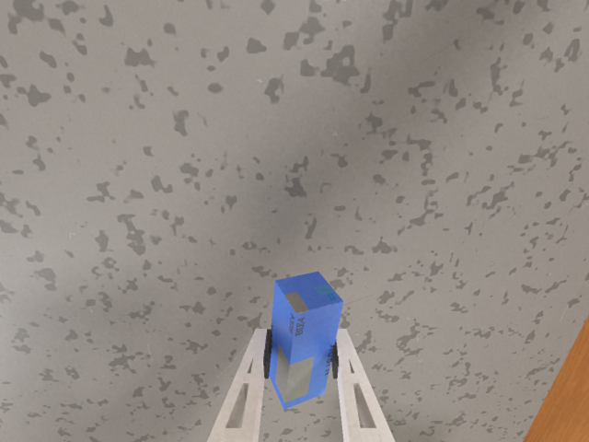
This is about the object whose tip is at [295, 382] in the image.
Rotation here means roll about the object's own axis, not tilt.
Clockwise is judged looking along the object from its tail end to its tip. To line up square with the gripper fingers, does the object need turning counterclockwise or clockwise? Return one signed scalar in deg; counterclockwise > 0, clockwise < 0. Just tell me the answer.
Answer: -26.0
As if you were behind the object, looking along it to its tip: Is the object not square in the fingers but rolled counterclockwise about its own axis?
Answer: yes
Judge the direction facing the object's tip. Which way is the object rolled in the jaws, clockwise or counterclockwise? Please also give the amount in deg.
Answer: clockwise, 26.0°
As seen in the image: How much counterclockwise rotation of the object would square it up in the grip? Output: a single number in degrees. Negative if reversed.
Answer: -26.0
